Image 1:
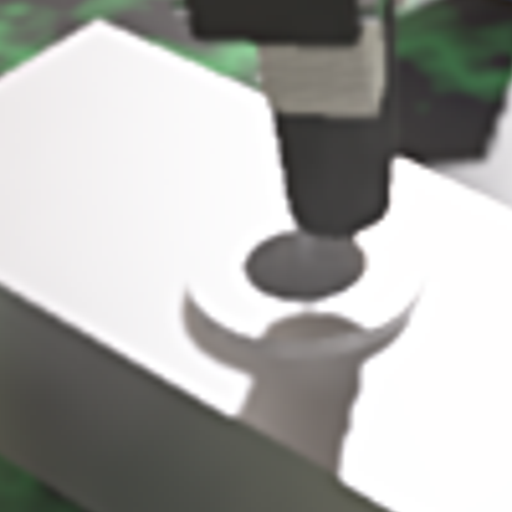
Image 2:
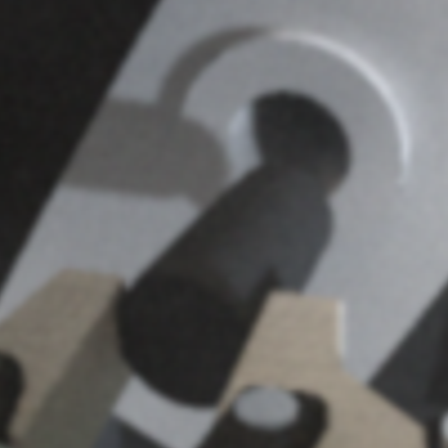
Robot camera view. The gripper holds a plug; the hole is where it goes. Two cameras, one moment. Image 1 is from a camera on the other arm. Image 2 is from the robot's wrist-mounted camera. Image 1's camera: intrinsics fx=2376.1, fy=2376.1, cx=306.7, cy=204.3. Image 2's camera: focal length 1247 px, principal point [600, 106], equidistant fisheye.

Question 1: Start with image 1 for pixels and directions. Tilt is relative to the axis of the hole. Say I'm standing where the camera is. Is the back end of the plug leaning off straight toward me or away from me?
Toward

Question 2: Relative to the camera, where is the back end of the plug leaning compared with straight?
Toward the camera

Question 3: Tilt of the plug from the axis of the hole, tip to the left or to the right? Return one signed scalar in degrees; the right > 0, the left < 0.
1
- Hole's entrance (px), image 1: [306, 264]
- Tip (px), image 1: [339, 202]
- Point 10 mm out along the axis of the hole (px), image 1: [301, 188]
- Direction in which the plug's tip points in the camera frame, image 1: [0.07, 0.75, 0.66]
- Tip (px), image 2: [281, 214]
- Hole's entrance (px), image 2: [289, 150]
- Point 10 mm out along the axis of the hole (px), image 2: [264, 190]
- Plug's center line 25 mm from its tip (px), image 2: [186, 340]
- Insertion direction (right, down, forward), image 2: [0.03, -0.37, 0.93]
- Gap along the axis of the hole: 7.7 mm
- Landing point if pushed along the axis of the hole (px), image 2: [299, 182]
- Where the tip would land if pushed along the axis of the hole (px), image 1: [342, 260]

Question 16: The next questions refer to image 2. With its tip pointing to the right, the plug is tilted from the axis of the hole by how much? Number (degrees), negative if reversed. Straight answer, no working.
5

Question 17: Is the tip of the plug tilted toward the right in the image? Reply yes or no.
yes
